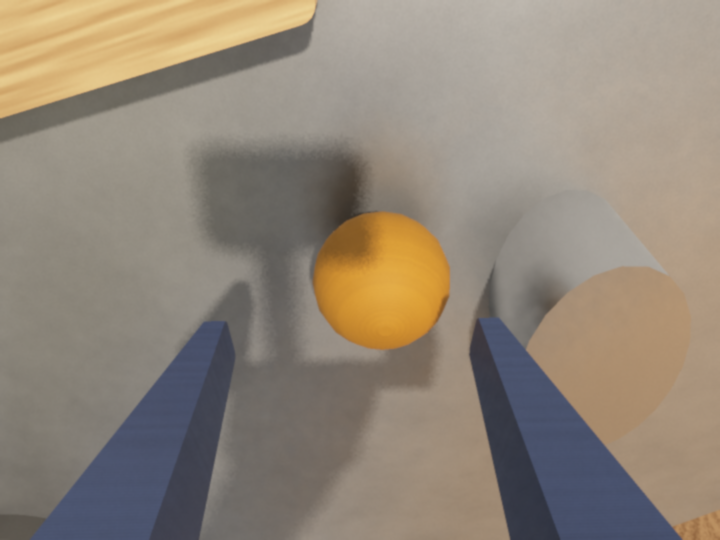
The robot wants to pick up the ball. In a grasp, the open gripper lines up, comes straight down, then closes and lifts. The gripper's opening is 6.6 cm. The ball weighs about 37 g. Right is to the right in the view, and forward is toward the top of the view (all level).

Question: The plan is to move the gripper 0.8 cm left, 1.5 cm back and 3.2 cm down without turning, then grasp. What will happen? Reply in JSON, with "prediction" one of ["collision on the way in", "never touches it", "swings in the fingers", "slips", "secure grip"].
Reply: {"prediction": "collision on the way in"}
